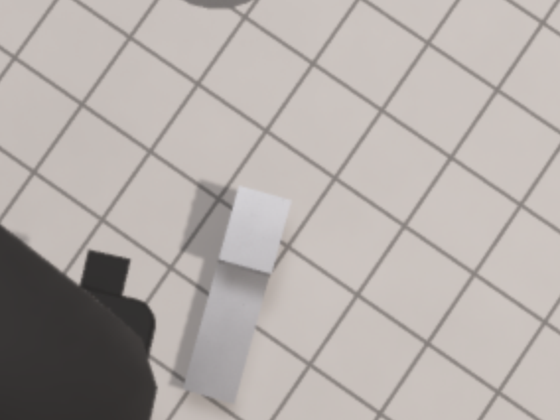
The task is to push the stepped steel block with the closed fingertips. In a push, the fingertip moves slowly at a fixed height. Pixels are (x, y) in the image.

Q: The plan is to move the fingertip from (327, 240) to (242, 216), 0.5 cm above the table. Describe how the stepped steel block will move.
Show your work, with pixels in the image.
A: In the image, it goes mostly left.
The center of mass is at (242, 272).
The push's line passes above the center of mass.
Pushing left, above the center of mass, turns it counterclockwise.
Answer: It slides, and turns counterclockwise by about 30° (seen from above).
